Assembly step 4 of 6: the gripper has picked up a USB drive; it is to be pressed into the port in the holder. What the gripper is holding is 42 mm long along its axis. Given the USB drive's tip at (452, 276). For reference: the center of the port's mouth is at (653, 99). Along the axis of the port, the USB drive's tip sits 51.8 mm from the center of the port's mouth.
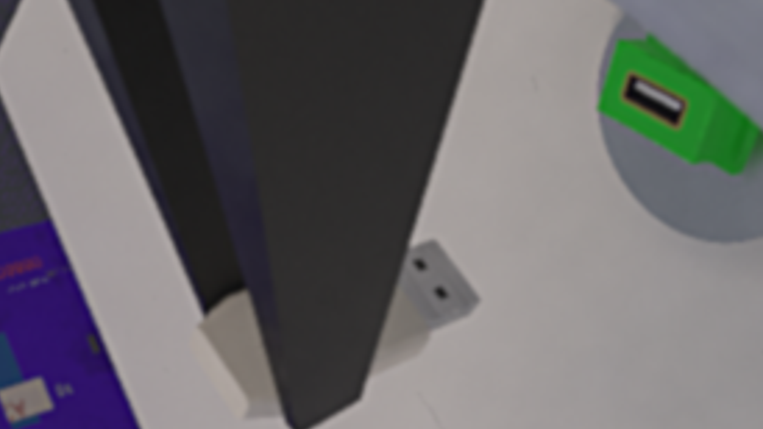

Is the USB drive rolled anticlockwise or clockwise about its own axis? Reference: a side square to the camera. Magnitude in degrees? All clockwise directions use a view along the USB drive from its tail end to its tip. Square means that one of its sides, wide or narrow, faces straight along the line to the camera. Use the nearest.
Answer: anticlockwise, 22 degrees
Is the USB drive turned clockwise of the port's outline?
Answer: Yes.
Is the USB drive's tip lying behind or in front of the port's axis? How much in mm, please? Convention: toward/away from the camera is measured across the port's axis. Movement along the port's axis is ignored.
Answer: behind, 7.2 mm
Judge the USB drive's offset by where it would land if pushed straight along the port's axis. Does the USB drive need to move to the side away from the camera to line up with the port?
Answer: No
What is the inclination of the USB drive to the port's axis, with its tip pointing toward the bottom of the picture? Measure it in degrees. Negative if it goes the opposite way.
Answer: -6
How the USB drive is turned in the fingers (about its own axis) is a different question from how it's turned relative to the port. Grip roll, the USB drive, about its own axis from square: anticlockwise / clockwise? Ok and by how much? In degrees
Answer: clockwise, 11 degrees
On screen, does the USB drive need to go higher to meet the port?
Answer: Yes
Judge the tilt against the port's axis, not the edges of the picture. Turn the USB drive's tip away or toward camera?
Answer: away
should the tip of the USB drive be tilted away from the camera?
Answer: yes
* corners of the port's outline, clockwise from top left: (630, 73), (685, 102), (677, 127), (622, 97)
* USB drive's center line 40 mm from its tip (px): (229, 368)
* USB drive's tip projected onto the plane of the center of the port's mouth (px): (644, 233)
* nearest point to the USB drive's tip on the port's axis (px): (455, 110)
